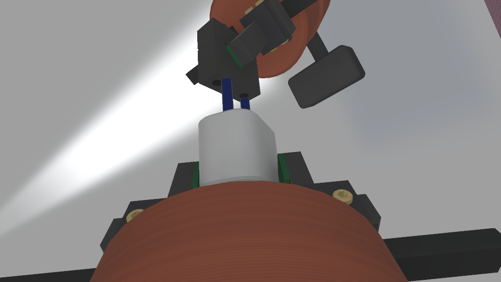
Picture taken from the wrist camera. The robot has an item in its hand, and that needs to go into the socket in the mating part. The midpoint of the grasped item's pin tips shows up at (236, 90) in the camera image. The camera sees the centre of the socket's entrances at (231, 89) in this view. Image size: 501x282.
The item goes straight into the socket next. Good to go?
Not yet. Roll the item 19 degrees anticlockwise, as seen from its rear end. Move the item 2.3 mm to the left and 15.7 mm away from the viewer. Then push it straight in.
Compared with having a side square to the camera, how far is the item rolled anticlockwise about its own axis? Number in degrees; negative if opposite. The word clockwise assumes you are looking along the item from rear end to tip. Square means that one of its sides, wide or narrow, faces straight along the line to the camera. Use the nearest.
+23
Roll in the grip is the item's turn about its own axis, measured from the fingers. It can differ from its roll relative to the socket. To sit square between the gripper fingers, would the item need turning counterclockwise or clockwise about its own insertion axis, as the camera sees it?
Clockwise
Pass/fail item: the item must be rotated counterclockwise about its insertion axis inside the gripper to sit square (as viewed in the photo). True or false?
False
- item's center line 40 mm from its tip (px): (242, 177)
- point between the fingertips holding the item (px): (241, 170)
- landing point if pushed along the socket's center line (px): (234, 71)
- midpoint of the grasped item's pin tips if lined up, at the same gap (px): (232, 107)
